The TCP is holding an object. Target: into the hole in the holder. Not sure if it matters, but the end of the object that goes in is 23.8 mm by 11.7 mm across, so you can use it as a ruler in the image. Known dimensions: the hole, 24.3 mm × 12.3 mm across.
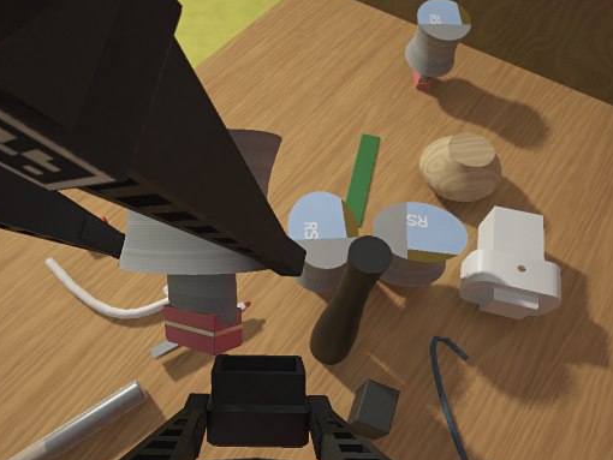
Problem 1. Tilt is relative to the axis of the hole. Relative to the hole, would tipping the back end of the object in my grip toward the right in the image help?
Yes
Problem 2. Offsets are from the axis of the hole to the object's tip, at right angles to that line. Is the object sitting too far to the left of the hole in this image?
Yes
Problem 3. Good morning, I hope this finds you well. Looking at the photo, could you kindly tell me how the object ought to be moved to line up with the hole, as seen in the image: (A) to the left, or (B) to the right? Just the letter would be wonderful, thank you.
B
